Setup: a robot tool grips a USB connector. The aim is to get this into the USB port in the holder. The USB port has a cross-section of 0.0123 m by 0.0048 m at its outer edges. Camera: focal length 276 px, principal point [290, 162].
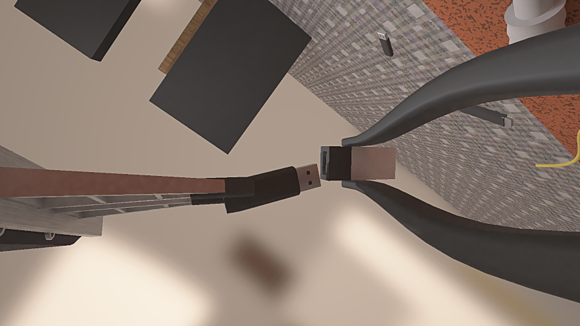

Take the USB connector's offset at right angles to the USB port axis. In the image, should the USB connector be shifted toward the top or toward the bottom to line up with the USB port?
Toward the top
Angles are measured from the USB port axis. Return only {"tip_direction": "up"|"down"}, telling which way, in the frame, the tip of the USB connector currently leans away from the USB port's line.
{"tip_direction": "up"}
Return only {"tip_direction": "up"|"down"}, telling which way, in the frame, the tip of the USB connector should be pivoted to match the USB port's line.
{"tip_direction": "down"}
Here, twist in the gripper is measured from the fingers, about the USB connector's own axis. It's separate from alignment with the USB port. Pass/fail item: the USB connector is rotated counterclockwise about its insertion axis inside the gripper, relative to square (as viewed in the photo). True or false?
False
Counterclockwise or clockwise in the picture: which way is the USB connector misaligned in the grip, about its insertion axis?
clockwise
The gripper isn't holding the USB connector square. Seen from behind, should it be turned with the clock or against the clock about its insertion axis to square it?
It should be turned against the clock.
